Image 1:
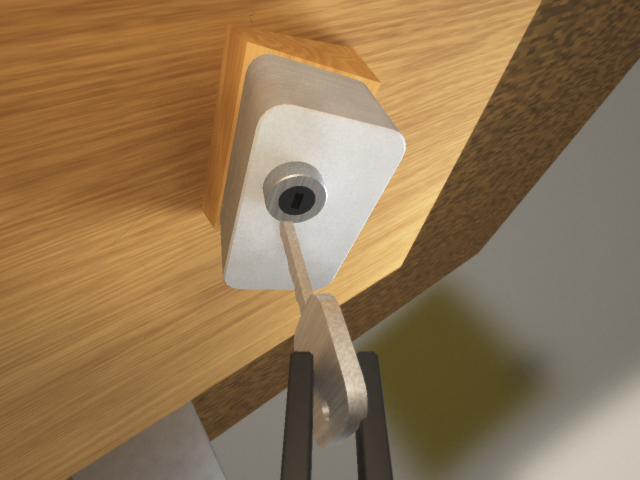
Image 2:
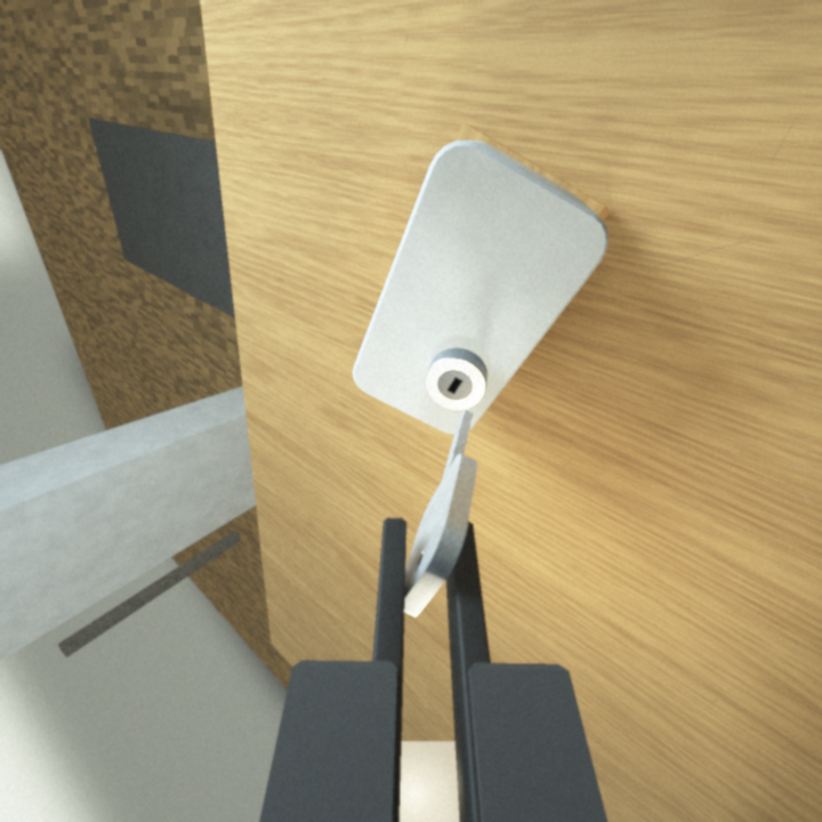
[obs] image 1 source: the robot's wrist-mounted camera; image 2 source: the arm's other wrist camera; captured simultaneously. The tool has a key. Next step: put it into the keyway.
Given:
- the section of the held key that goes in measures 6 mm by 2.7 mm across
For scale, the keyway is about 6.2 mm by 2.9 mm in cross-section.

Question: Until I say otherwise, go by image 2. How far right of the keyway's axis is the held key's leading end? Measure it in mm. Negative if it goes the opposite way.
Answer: 5.6
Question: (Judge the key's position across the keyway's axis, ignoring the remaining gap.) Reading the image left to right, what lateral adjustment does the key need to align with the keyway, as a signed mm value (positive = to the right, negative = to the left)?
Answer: -5.6 mm
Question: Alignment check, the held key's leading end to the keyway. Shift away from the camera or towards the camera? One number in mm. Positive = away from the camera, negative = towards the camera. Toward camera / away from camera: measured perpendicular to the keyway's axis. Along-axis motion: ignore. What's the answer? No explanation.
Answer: -1.9
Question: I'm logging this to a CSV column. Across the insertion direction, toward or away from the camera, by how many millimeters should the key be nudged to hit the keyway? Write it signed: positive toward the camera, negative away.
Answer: 1.9
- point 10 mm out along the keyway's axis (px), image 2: (450, 403)
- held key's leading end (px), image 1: (284, 221)
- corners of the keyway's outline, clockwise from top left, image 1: (295, 192), (304, 193), (298, 208), (290, 207)
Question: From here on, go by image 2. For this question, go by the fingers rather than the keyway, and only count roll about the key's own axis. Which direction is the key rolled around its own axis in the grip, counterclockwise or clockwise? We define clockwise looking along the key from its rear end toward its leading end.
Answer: clockwise
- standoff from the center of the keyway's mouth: 10.5 mm
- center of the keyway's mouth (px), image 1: (297, 201)
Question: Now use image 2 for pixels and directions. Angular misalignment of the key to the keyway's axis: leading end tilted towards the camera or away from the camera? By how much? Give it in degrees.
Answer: away, 3 deg
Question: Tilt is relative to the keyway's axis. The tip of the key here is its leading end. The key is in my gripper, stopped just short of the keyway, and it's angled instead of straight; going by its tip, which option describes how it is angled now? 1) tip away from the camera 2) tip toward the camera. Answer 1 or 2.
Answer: 1
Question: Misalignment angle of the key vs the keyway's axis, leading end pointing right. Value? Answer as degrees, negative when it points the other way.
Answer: 2
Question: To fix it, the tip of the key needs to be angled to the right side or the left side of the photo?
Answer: It needs to be angled to the left side.
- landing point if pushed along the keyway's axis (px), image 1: (279, 198)
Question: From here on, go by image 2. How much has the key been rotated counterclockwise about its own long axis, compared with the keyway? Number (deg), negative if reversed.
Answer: 6
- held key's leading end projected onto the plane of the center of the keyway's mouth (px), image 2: (470, 394)
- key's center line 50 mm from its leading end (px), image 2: (430, 556)
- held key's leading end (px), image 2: (467, 413)
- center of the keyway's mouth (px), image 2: (454, 385)
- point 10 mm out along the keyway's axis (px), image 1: (303, 222)
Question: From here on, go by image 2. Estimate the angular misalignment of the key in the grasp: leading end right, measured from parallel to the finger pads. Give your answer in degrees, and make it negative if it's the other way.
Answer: 15
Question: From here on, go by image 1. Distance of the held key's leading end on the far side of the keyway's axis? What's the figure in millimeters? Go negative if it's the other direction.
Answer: -2.7
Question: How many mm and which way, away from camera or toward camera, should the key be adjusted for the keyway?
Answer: 2.7 mm away from the camera.
